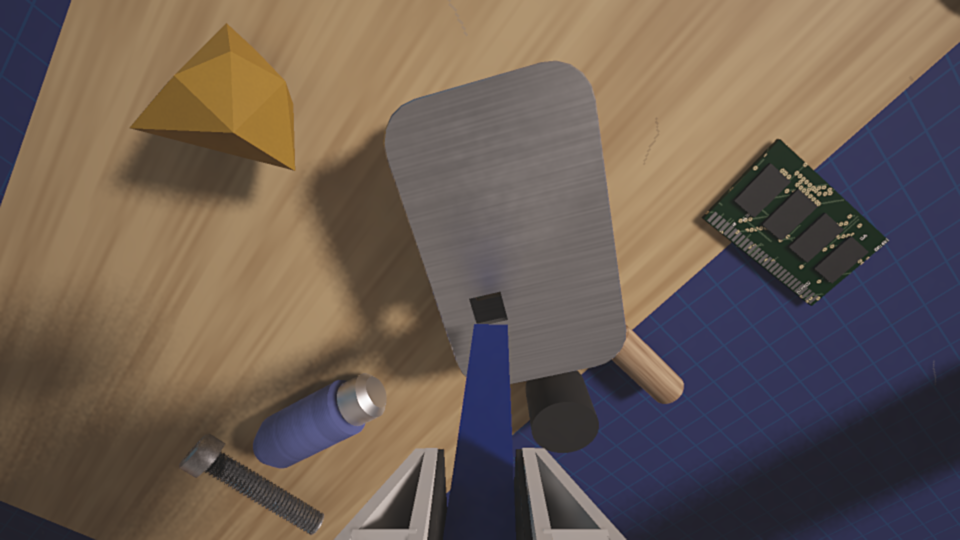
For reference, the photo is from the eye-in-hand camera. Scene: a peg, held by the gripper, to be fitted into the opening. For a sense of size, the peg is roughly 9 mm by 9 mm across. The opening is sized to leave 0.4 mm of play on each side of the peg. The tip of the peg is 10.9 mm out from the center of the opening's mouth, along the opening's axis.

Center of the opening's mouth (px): (488, 309)
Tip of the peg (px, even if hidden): (490, 338)
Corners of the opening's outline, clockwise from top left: (467, 299), (500, 291), (508, 320), (476, 327)
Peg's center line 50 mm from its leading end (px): (482, 496)
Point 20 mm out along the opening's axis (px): (489, 349)
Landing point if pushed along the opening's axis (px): (489, 318)

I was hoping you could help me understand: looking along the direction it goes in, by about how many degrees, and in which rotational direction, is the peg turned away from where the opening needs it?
14.6° clockwise

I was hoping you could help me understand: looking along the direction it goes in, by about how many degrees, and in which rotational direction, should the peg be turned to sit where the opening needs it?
14.6° counterclockwise

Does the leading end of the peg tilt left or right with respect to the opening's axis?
Right

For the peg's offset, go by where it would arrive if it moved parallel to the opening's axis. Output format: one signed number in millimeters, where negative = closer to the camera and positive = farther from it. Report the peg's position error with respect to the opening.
3

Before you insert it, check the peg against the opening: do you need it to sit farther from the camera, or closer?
Closer

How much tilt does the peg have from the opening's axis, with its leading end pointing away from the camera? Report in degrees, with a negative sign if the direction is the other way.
5.1

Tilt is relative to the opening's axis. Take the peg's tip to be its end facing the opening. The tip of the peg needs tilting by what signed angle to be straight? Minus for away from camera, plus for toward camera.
+5.1°

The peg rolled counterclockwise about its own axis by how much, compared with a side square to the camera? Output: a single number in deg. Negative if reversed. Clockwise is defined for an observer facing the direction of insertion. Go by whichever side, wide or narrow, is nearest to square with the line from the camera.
1.9

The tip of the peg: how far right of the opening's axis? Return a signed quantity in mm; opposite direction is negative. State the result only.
0
